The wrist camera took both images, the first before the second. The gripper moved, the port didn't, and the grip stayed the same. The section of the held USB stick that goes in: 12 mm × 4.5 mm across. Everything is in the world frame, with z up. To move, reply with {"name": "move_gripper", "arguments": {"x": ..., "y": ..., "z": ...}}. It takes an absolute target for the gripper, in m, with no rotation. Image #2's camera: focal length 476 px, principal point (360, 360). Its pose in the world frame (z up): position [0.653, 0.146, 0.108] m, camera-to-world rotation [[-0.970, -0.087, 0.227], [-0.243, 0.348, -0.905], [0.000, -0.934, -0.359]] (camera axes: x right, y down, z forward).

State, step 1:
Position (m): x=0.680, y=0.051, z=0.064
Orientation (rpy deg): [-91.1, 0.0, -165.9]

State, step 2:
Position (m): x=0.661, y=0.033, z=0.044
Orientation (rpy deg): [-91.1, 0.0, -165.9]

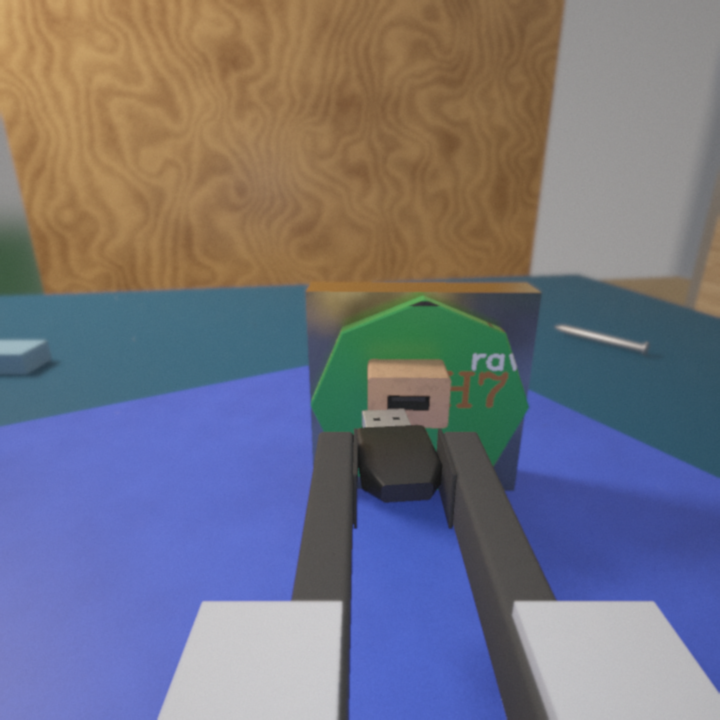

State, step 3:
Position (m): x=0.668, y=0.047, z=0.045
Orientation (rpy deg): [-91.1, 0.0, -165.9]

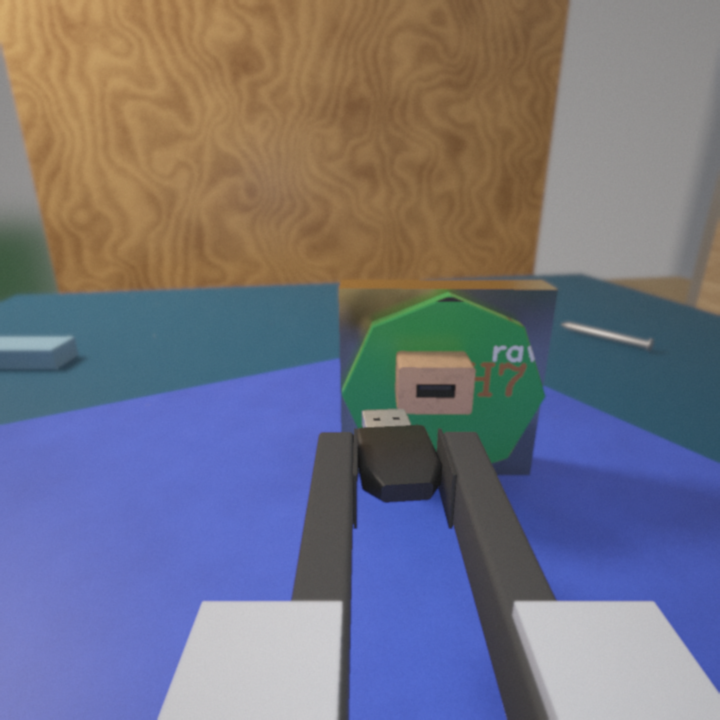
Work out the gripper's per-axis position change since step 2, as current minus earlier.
x=0.007, y=0.014, z=0.001
